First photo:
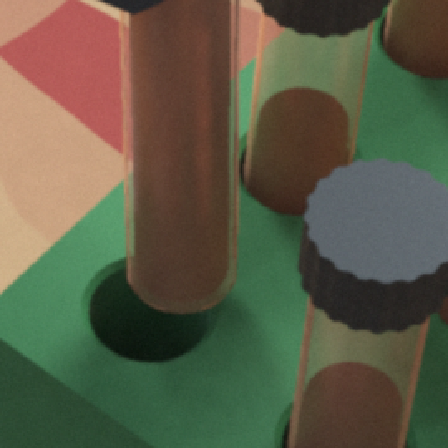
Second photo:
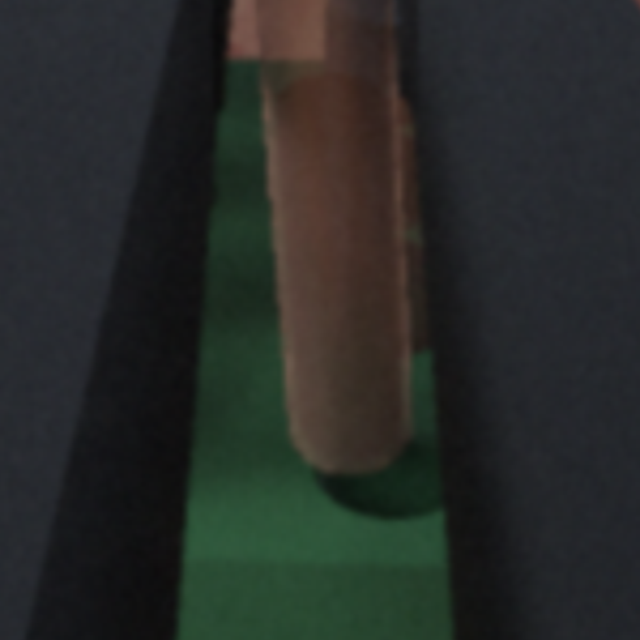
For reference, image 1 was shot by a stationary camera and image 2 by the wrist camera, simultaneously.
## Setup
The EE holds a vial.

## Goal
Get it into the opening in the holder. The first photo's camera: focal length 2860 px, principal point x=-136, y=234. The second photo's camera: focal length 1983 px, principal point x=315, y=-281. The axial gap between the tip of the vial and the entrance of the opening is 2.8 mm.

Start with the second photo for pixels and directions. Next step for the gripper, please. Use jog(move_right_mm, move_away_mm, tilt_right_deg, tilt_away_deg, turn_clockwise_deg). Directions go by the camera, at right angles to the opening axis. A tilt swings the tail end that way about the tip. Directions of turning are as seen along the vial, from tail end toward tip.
jog(3.5, -1.1, 5, 8, 0)
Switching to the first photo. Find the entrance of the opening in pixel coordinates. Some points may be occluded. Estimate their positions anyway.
x=149, y=308
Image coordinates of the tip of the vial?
x=182, y=278
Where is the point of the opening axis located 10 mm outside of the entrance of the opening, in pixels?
x=153, y=249
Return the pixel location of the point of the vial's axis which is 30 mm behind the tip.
x=180, y=48
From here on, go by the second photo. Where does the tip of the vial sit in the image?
x=351, y=433
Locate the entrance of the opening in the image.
x=388, y=470
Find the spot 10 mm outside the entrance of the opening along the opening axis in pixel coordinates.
x=393, y=373
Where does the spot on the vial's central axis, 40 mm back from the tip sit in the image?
x=327, y=56
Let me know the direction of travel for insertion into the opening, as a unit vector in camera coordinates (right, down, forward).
[-0.03, 0.97, 0.26]
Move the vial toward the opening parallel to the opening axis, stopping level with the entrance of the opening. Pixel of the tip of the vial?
x=350, y=460
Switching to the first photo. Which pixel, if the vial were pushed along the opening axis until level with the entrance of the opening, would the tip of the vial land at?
x=180, y=294
